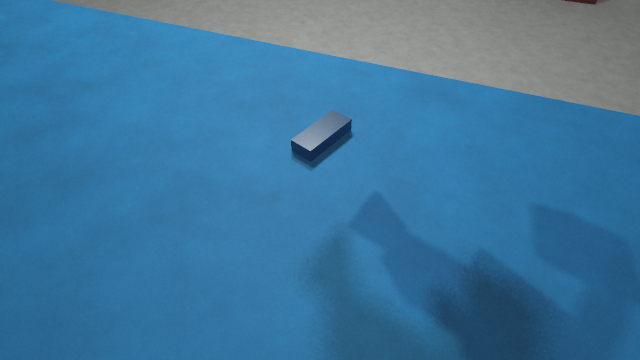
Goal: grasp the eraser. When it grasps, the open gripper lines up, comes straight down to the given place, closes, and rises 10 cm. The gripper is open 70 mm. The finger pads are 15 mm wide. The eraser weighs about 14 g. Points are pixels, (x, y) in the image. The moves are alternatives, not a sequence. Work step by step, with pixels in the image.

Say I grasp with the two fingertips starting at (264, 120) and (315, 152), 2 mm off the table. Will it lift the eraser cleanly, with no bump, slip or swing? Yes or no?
Way in: a finger hits the eraser at (321, 140).
Answer: No

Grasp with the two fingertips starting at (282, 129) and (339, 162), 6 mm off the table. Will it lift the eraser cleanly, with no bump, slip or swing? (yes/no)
Way in: clear.
The fingers overlap it by 7 mm from their tips.
Width at the pads: 23 mm
Once gripped, the pads press on it head-on.
Weight: about 14 g
Center of mass: (322, 134), 19 mm horizontally from the middle of where it's gripped
The pads can hold that.
Answer: yes
